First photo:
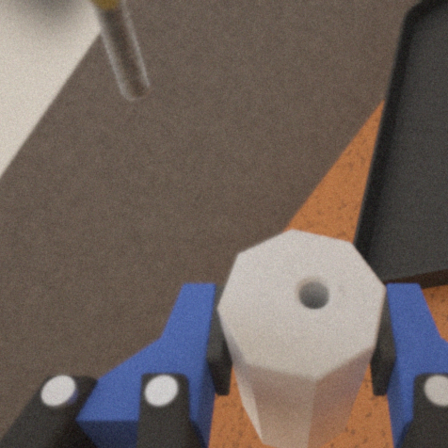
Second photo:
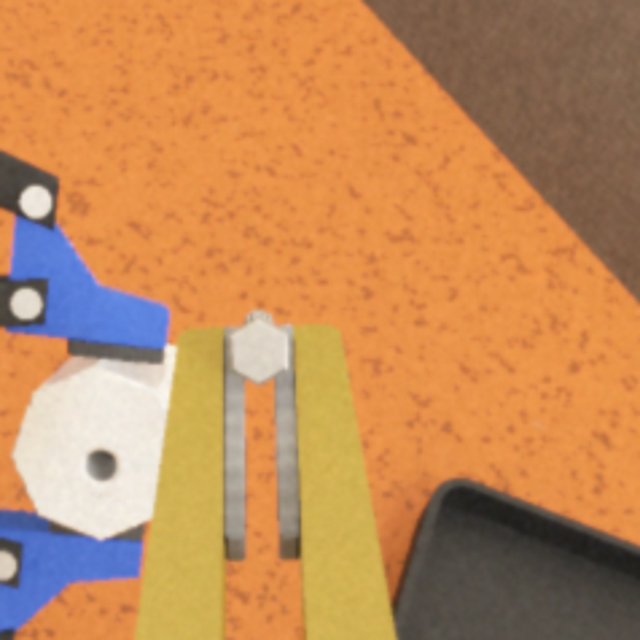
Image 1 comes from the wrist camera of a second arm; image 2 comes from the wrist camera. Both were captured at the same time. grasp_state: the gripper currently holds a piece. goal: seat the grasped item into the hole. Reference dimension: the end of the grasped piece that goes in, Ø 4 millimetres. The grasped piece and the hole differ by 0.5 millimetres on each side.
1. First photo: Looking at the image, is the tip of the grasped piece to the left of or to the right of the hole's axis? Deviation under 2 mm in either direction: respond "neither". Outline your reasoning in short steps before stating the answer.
Tip at (136, 91), hole at (314, 293)
Gap along the axis ≈ 21.8 mm
Pushed straight in, it lands at (167, 190)
Its miss has a component of 128.9 px to the left
Scale that way ≈ 6.05 px/mm
Offset = 128.9 / 6.05 = 21.3 mm
Final answer: Left
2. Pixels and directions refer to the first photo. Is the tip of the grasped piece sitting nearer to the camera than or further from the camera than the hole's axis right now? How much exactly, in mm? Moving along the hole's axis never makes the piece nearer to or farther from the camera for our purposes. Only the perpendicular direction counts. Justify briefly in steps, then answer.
The first photo: tip at (136, 91), hole at (314, 293)
The second photo: tip at (258, 325), hole at (100, 466)
Let g be the gap along the axis, d the offset away from the first photo's camera, and s the offset to the right in the first photo
s ≈ -21.3 mm
In the first photo it looks 26.0 mm out along the axis: 0.47 g + 0.84 d + 0.25 s = 26.0
In the second photo it looks -25.5 mm out along the axis: 0.24 g - 0.54 d + 0.81 s = -25.5
Solving: g = 21.9 mm, d = 25.0 mm
Final answer: 25.0 mm further
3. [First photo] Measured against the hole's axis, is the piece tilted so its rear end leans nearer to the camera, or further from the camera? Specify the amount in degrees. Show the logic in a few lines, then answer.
If it were straight, the piece would be seen about 52° from end-on
It's seen about 52° from end-on
Its rear end leans 52 - 52 = 0°
Final answer: 0°
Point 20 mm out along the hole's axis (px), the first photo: (321, 216)
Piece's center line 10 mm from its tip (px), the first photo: (116, 27)
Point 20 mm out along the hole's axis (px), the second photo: (83, 498)
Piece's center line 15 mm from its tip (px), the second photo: (258, 339)
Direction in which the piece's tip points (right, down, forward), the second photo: [0.10, -0.20, 0.97]
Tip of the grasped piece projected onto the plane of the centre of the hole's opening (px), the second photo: (258, 309)
